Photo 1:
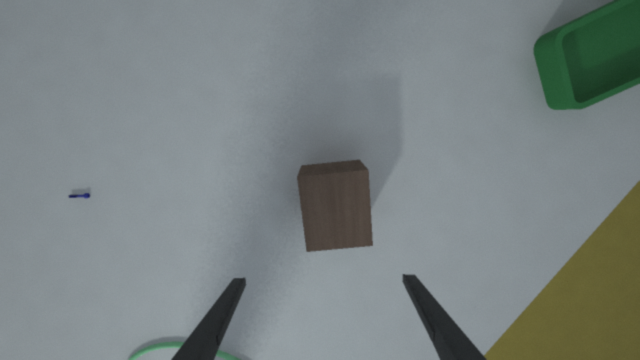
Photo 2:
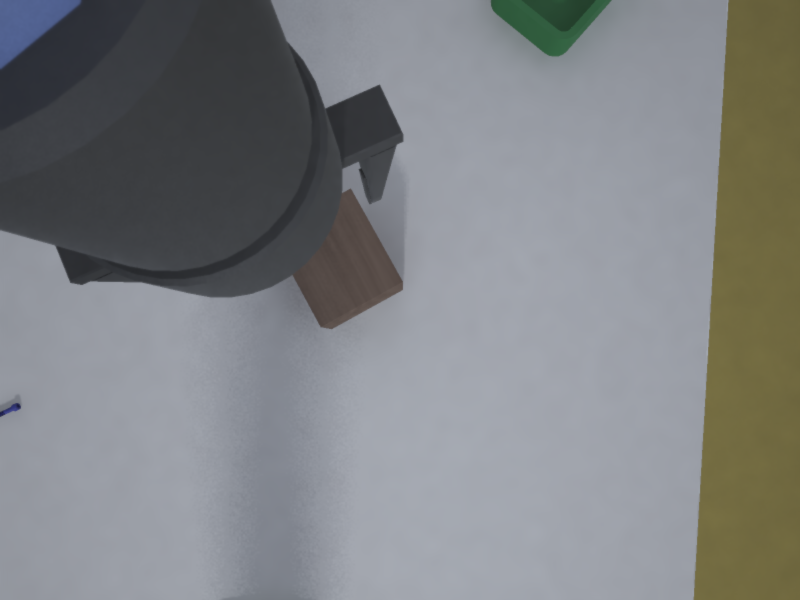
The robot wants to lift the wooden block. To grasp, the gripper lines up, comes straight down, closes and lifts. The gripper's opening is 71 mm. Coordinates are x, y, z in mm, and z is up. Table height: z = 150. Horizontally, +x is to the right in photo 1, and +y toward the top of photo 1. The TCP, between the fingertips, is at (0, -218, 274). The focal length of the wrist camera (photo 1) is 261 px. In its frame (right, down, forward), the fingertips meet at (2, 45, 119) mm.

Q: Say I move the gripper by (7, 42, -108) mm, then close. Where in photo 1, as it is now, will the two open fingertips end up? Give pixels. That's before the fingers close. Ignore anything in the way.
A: (287, 153) and (374, 151)

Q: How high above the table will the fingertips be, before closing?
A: 16 mm

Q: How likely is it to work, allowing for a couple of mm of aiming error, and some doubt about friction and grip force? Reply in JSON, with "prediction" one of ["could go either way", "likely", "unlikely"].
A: {"prediction": "unlikely"}

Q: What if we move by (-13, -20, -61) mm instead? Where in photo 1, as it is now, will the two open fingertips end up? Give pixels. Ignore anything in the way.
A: (253, 252) and (354, 249)

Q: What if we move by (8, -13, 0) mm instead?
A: (266, 305) and (418, 302)

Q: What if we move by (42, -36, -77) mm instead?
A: (330, 259) and (422, 257)
